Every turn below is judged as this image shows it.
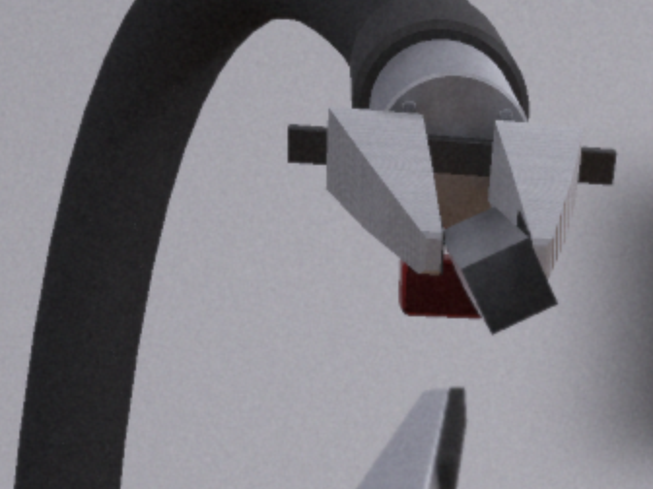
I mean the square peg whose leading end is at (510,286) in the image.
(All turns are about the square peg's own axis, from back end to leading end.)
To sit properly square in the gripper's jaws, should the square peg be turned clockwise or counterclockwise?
Clockwise
